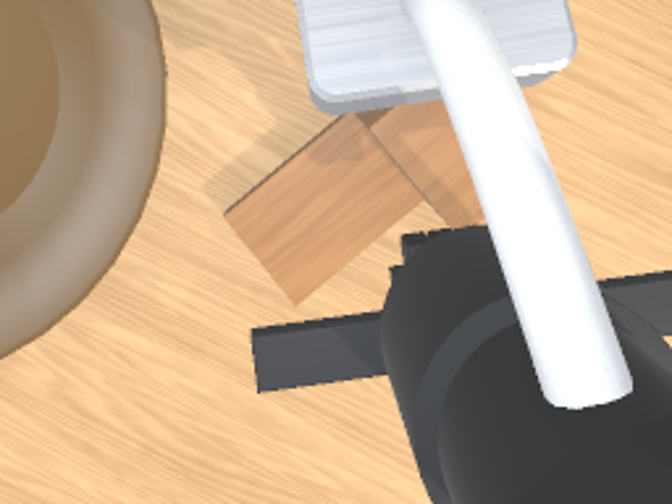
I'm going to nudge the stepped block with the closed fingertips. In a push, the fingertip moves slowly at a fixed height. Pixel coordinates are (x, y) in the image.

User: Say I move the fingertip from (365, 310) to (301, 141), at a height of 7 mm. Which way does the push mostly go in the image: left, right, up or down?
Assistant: up

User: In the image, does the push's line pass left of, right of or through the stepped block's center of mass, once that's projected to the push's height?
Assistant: Left of it

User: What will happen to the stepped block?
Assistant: It slides, and turns clockwise by about 60° (seen from above).
